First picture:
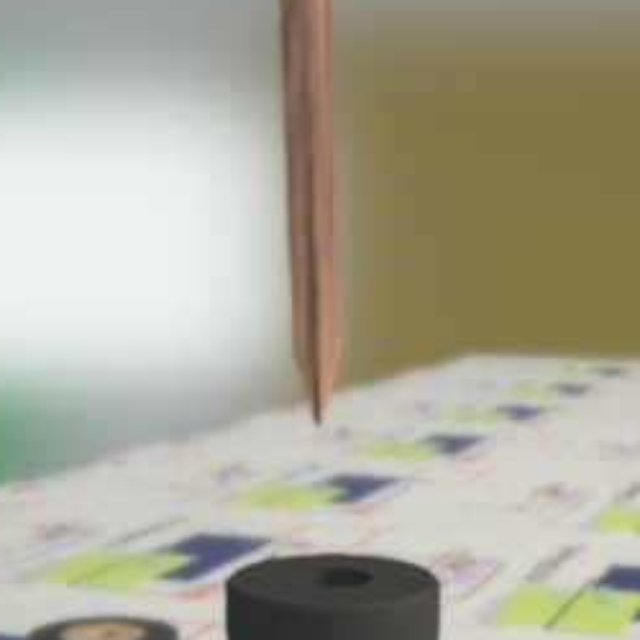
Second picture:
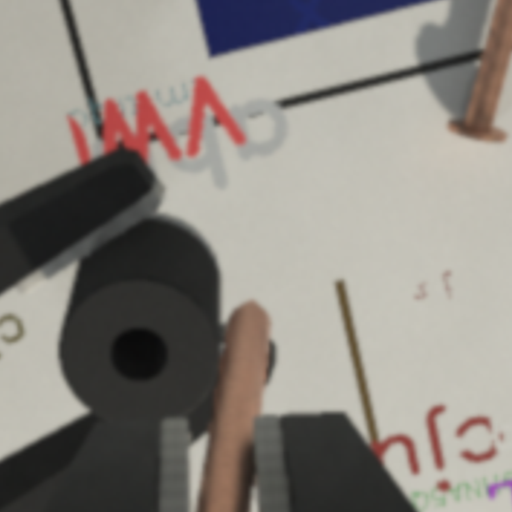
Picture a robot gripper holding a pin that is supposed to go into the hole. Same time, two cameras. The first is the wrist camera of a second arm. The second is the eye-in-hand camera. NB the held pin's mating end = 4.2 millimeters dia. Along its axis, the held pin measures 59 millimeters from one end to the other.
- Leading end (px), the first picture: (318, 425)
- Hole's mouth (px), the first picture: (332, 577)
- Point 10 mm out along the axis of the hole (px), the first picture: (332, 454)
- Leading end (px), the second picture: (252, 301)
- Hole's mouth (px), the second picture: (139, 354)
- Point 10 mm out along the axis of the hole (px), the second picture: (134, 389)
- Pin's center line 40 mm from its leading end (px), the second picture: (228, 473)
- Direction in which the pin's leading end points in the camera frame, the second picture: [0.10, -0.42, 0.90]
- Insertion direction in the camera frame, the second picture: [0.04, -0.42, 0.91]
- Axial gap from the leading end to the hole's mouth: 9.9 mm
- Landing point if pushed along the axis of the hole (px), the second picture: (251, 270)
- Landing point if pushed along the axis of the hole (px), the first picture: (319, 535)
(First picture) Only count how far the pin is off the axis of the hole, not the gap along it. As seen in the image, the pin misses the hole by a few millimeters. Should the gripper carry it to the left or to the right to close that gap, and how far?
To the right, 1.2 mm
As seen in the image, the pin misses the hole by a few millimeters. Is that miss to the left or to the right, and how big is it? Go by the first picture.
To the left, 1.2 mm
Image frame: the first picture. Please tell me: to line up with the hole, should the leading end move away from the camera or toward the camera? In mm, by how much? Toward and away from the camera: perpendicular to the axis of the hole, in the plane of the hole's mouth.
Toward, 15.3 mm
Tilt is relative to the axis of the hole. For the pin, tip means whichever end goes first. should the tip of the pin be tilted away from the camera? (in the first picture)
no
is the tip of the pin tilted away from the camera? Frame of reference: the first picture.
yes
